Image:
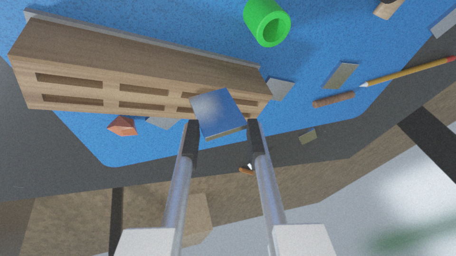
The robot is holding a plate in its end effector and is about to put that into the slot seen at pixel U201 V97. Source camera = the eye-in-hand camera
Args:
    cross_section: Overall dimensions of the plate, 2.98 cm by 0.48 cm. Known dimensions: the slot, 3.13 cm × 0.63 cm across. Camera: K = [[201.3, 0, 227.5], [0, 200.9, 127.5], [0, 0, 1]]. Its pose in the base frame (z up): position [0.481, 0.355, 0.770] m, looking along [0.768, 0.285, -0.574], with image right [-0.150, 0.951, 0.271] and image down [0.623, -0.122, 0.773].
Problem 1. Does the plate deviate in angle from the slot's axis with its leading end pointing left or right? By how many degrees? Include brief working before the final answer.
Leading end at (207, 94)
30 mm back along its center line: (222, 123)
If it were straight, that would be at (217, 124)
The difference has a component of 5.3 px right
At about 1.48 px/mm, that's 5.3 / 1.48 = 3.6 mm
Its tail end leans asin(3.6 / 30) = 7° that way, so its leading end points left
Answer: left, 7°
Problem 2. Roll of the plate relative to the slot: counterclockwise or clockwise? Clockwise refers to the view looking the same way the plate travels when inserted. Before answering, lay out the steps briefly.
Across its leading end, its midline runs from (188, 99) to (225, 89)
Matched to the slot, that would run from (189, 93) to (224, 95)
So it's rolled about 23° counterclockwise
Answer: counterclockwise
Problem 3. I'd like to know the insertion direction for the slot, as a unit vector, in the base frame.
[0.00, 0.00, -1.00]
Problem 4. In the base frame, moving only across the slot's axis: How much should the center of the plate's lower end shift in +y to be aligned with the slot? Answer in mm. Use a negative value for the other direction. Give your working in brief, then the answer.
Move right ≈ -5.3 mm, along [-0.27, 0.96, 0.00]
Move away from the camera ≈ 3.7 mm, along [0.96, 0.27, 0.00]
y: -5.3 × 0.96 + 3.7 × 0.27 = -4.1 mm
Answer: -4.1
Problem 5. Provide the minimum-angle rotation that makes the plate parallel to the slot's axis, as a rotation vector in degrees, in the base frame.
[7, 1, 0]
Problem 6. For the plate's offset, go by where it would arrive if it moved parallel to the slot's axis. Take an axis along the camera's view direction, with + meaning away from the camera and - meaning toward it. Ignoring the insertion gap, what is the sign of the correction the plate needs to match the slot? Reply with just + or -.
+
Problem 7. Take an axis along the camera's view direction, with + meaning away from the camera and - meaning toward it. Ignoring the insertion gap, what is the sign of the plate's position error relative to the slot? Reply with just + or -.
-
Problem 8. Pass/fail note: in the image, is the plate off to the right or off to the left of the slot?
Off to the right
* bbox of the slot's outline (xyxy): [180, 91, 220, 102]
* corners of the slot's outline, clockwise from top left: (182, 91), (220, 96), (218, 102), (180, 97)
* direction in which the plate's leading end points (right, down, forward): [-0.38, -0.74, 0.55]
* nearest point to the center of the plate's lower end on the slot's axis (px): (202, 99)
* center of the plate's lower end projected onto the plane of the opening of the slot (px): (206, 91)
